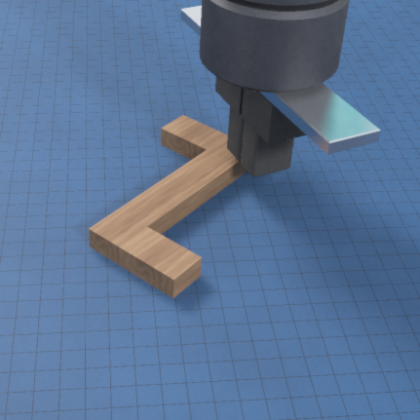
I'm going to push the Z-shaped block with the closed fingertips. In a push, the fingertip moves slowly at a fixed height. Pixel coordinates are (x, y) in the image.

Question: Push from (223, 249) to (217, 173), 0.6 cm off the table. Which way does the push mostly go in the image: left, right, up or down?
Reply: up

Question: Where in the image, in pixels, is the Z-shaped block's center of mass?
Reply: (178, 194)

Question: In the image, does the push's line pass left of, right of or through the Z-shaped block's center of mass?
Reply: Right of it

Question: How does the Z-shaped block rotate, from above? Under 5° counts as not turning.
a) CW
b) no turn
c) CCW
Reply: c
